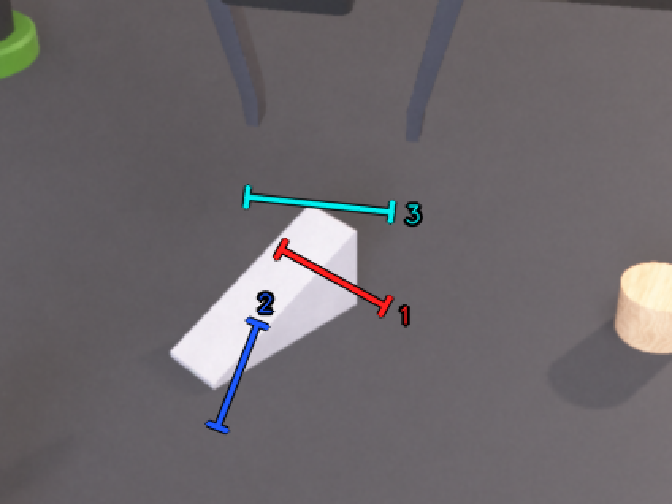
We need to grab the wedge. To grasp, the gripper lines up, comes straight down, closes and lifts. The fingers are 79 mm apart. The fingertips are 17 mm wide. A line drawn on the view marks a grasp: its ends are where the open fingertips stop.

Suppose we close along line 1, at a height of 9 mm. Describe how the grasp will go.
It's held firmly, and lifts cleanly.
